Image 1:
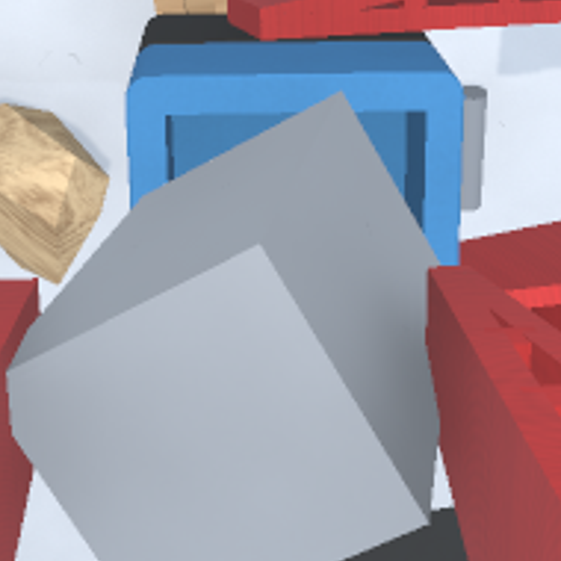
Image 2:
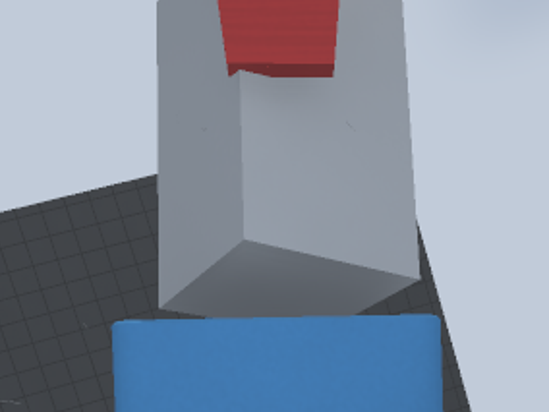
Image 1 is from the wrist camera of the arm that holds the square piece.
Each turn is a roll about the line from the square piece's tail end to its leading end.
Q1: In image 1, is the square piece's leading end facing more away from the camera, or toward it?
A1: Away
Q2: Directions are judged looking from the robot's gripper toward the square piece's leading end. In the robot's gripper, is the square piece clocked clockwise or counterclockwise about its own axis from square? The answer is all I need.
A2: Counterclockwise
